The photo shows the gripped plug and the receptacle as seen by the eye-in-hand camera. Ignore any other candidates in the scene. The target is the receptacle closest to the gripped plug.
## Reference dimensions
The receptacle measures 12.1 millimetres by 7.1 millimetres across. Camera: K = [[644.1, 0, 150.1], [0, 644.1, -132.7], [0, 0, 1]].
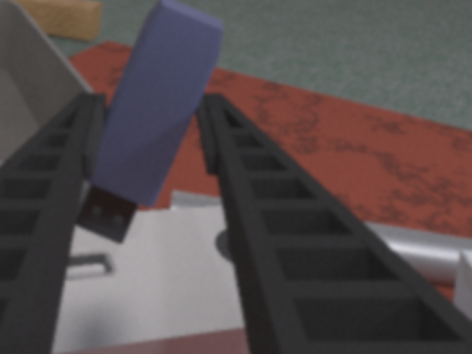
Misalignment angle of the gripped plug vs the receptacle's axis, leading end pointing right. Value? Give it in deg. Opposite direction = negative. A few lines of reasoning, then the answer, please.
Leading end at (99, 227)
50 mm back along its center line: (186, 24)
If it were straight, that would be at (123, 6)
The difference has a component of 64.2 px right
At about 4.48 px/mm, that's 64.2 / 4.48 = 14.3 mm
Its top leans asin(14.3 / 50) = 17° that way, so its leading end points left
Final answer: -17

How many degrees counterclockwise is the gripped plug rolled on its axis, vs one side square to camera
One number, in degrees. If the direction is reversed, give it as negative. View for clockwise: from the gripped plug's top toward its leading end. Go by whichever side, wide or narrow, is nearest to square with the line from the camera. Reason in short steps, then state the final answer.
Across its leading end, its midline runs from (75, 217) to (123, 237)
Square to the camera, that would run from (76, 215) to (123, 239)
So it's rolled about 9° counterclockwise
Final answer: 9

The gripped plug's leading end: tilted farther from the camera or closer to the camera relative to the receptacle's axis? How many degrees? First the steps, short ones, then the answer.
If it were straight, the gripped plug would be seen about 60° from end-on
It's seen about 59° from end-on
Its top leans 60 - 59 = 1° closer to the camera, so its leading end points farther from the camera
Final answer: 1° farther

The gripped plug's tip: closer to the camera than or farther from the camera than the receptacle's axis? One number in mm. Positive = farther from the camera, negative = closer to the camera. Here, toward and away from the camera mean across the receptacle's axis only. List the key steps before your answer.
Leading end at (99, 227), receptacle at (84, 265)
Gap along the axis ≈ 10.2 mm
Pushed straight in, it lands at (94, 272)
Its miss has a component of 6.1 px closer to the camera
Scale that way ≈ 2.82 px/mm
Offset = 6.1 / 2.82 = 2.2 mm
Final answer: -2.2

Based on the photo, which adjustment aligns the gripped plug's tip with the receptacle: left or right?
Left

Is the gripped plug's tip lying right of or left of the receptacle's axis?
Right

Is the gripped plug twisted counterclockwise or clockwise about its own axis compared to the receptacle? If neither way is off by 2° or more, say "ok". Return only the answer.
Clockwise
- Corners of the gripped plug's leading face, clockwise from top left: (77, 209), (124, 228), (122, 246), (73, 226)
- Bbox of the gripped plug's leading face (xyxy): [73, 209, 124, 246]
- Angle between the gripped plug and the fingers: 88°
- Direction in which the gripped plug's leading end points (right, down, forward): [-0.39, 0.92, 0.04]
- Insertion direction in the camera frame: [-0.11, 0.99, 0.01]
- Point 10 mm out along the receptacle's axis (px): (88, 222)
